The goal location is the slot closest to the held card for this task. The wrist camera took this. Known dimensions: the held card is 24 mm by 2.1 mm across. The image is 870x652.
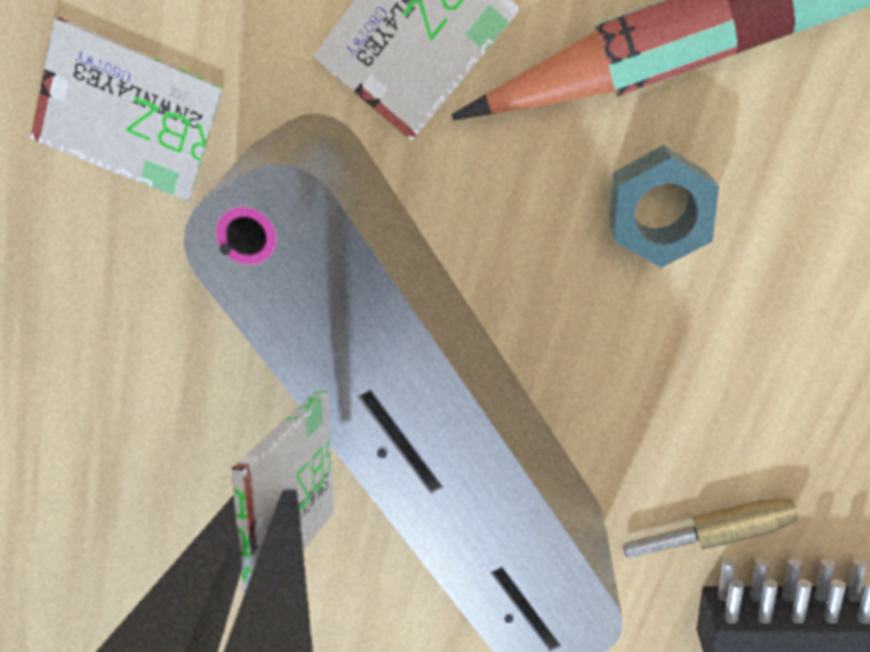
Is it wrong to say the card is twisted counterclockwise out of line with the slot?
Yes
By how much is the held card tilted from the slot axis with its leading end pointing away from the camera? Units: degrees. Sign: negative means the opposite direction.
3
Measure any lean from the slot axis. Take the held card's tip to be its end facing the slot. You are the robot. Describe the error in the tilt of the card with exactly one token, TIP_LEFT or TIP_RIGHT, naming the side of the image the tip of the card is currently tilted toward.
TIP_RIGHT
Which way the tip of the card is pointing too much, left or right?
It points too much to the right.
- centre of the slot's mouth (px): (401, 443)
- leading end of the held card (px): (326, 451)
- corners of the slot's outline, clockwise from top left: (359, 397), (370, 391), (441, 486), (430, 492)
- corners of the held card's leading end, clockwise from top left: (317, 389), (328, 390), (334, 511), (323, 510)
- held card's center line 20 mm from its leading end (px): (278, 504)
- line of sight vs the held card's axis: 34°
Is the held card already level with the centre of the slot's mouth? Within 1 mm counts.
no
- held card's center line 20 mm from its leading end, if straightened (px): (307, 517)
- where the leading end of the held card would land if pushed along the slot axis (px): (332, 429)
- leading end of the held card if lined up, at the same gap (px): (398, 465)
